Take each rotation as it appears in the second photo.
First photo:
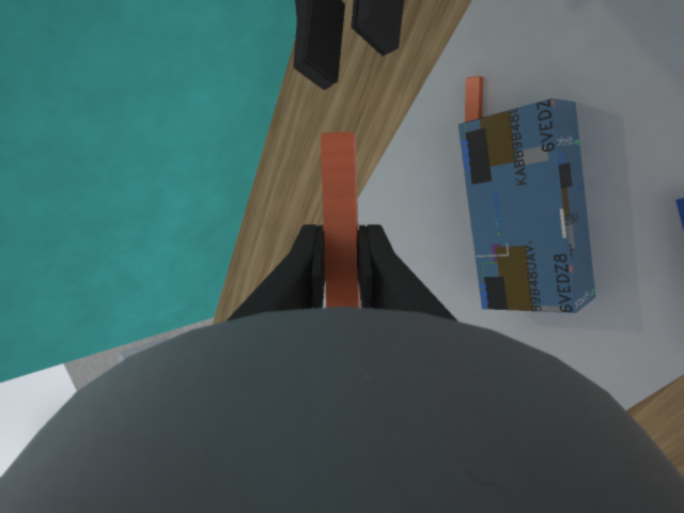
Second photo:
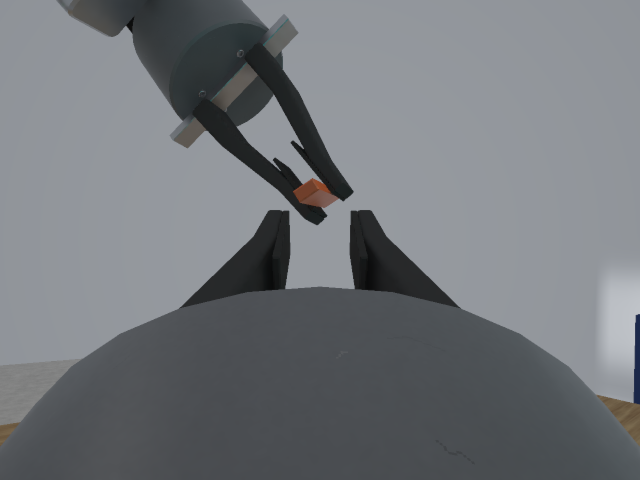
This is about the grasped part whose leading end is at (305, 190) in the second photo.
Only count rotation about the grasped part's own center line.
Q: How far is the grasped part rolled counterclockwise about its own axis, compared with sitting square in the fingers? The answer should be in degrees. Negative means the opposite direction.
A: -9
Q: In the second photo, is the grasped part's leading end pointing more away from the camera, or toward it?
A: Toward
